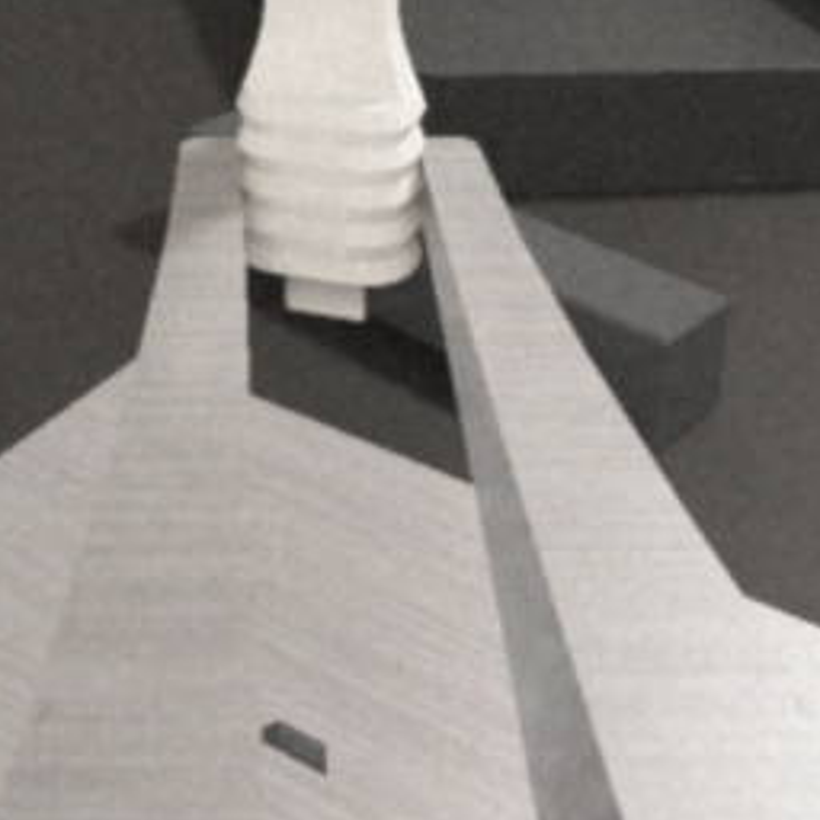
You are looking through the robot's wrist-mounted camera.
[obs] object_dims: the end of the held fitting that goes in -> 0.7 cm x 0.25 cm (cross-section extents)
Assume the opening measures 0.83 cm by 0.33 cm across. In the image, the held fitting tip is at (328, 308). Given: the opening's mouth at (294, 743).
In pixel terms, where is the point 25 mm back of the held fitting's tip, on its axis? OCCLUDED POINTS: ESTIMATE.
(330, 34)
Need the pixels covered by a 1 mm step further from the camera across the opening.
8.5
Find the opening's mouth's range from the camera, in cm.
17.2 cm
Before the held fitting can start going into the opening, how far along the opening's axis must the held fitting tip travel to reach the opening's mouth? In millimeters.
39 mm
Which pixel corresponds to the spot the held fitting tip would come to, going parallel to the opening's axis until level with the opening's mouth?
(301, 698)
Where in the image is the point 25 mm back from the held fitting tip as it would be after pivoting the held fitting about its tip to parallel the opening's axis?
(346, 38)
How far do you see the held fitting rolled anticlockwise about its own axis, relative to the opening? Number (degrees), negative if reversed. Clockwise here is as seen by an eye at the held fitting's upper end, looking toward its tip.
13
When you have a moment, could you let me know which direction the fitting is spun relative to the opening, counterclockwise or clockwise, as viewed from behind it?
Counterclockwise
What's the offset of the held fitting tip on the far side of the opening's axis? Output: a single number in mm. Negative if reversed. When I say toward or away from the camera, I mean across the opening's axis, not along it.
6
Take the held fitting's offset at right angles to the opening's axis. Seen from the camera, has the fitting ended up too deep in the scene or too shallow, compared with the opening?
Too deep
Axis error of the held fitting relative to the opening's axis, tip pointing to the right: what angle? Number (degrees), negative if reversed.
3
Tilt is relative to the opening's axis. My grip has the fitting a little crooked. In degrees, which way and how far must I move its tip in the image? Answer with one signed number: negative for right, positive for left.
3°
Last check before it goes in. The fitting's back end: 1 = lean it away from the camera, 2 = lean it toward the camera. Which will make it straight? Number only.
2
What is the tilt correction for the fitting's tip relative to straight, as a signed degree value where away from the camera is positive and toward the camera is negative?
+2°
